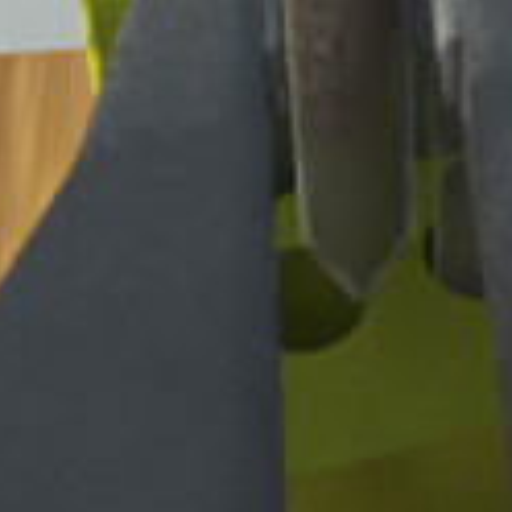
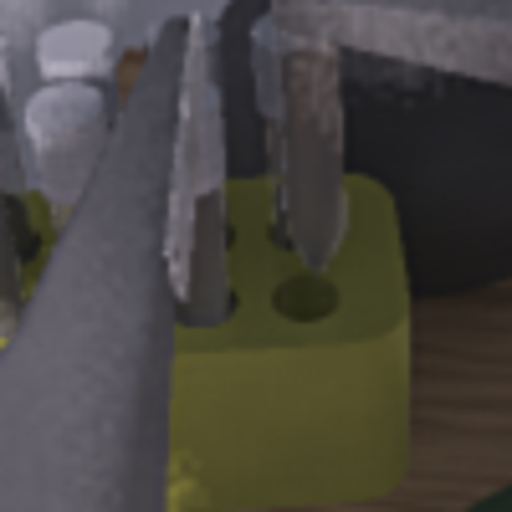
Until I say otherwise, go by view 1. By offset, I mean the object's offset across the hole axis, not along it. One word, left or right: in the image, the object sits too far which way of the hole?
right
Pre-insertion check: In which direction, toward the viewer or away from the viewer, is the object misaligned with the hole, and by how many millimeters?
Toward the viewer, 1.2 mm
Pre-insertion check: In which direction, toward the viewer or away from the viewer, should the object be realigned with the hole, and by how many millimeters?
Away from the viewer, 1.2 mm
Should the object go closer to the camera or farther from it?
Farther
